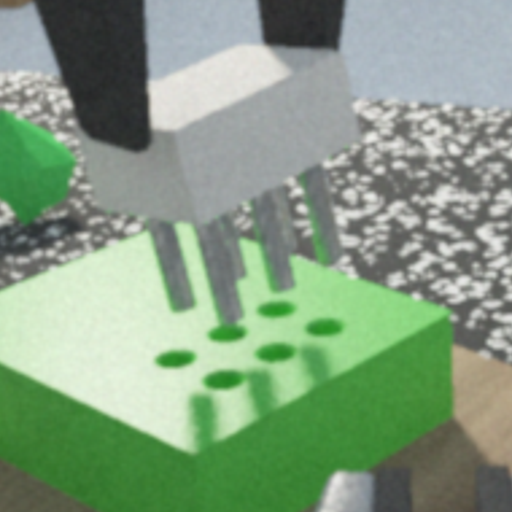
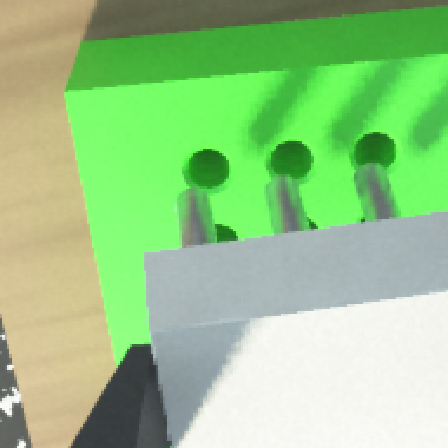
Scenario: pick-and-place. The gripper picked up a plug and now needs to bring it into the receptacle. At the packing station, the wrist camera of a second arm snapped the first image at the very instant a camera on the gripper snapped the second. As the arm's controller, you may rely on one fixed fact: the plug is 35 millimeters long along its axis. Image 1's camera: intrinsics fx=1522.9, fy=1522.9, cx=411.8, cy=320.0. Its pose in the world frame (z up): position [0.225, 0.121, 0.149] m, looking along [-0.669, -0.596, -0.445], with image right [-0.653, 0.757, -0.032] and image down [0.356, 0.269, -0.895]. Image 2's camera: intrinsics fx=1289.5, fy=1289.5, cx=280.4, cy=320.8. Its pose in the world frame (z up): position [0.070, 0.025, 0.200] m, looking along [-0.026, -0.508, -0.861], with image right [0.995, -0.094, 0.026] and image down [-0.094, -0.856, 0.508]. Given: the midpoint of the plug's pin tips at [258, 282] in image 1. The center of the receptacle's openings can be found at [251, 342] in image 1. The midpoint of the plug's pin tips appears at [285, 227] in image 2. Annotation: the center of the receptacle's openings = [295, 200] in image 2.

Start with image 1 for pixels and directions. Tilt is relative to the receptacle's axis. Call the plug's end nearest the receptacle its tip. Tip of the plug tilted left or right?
Right
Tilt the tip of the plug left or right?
Left
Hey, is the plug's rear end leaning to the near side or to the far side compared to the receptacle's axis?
far side
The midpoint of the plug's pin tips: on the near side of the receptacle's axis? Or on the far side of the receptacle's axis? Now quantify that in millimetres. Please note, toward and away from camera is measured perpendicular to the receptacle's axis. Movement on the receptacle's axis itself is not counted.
0.1 mm to the far side
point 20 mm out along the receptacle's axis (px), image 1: [241, 236]
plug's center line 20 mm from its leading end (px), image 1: [231, 172]
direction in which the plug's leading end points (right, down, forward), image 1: [0.18, 0.89, 0.42]
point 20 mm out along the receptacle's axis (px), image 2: [301, 265]
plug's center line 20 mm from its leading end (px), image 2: [305, 314]
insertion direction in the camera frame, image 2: [-0.03, -0.51, 0.86]
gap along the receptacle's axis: 11.3 mm
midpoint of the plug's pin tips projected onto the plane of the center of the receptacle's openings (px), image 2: [283, 192]
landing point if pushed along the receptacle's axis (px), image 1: [263, 341]
